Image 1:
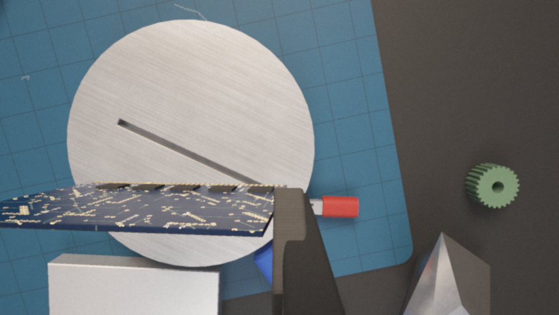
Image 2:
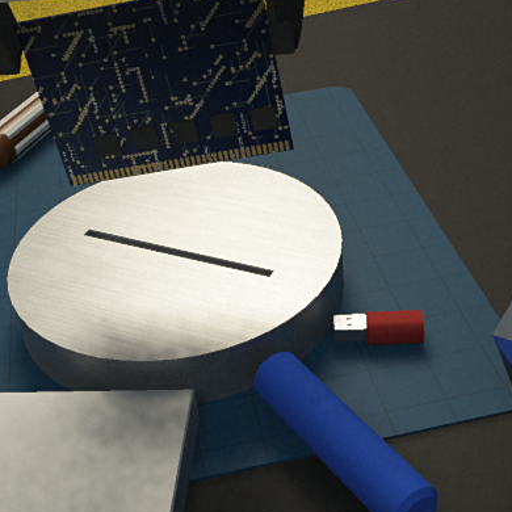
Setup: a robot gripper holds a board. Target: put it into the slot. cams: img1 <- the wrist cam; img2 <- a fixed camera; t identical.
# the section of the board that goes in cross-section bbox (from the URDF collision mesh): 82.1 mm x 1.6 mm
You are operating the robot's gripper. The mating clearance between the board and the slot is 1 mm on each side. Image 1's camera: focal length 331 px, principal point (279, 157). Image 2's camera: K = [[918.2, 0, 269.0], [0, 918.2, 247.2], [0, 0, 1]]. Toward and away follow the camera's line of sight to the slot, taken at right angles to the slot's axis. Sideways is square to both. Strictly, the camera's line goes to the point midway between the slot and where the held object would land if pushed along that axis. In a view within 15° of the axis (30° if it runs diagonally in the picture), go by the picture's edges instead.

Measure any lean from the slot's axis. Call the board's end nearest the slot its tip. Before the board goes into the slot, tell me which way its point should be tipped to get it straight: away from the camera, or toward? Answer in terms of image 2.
Away
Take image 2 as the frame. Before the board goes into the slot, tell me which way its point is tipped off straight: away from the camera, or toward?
Toward
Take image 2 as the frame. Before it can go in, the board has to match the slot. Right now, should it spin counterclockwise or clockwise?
clockwise
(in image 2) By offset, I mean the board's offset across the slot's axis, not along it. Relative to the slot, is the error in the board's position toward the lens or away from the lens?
Toward the lens
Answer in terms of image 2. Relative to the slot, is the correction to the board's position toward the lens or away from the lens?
Away from the lens
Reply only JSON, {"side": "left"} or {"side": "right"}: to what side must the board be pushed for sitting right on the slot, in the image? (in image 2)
{"side": "left"}
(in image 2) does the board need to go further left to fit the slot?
yes
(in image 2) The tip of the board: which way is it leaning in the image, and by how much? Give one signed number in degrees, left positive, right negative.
-5°
